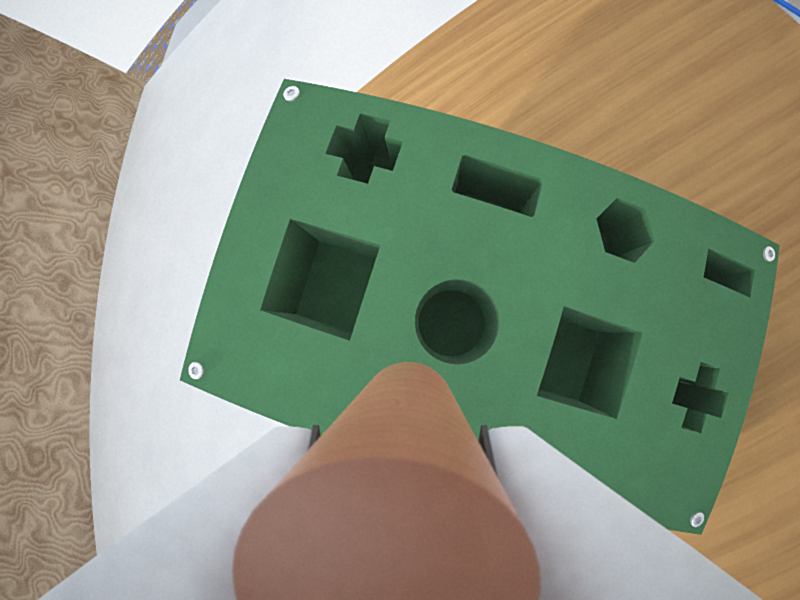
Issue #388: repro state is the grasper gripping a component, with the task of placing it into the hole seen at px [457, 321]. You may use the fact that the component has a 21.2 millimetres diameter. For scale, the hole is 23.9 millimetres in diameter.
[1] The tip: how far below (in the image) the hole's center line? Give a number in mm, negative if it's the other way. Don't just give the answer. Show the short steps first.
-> Tip at x=408, y=406, hole at x=457, y=321
Gap along the axis ≈ 21.6 mm
Pushed straight in, it lands at x=412, y=393
Its miss has a component of 72.0 px down in the image
Scale that way ≈ 3.57 px/mm
Offset = 72.0 / 3.57 = 20.2 mm
Answer: +20.2
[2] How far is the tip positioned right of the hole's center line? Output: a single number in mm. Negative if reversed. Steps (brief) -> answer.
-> Tip at x=408, y=406, hole at x=457, y=321
Gap along the axis ≈ 21.6 mm
Pushed straight in, it lands at x=412, y=393
Its miss has a component of 45.4 px left
Scale that way ≈ 3.58 px/mm
Offset = 45.4 / 3.58 = 12.7 mm
Answer: -12.7
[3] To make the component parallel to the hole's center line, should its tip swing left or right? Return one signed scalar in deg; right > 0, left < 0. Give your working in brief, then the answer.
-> Tip at x=408, y=406
50 mm back along its center line: x=399, y=473
If it were straight, that would be at x=387, y=473
The difference has a component of 12.1 px right
At about 7.95 px/mm, that's 12.1 / 7.95 = 1.5 mm
Its back end leans asin(1.5 / 50) = 2° that way, so its tip points left
Answer: +2
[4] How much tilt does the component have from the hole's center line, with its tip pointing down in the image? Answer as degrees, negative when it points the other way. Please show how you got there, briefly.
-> Tip at x=408, y=406
50 mm back along its center line: x=399, y=473
If it were straight, that would be at x=387, y=473
The difference has a component of 0.2 px up in the image
At about 7.38 px/mm, that's 0.2 / 7.38 = 0.0 mm
Its back end leans asin(0.0 / 50) = 0° that way
Answer: 0
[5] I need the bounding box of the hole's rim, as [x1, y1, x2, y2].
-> [414, 279, 499, 364]
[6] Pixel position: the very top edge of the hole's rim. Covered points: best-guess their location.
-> x=457, y=279
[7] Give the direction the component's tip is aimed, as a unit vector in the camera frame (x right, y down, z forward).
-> [0.04, 0.06, 1.00]
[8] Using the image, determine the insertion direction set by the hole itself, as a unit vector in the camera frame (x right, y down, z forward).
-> [0.07, 0.06, 1.00]
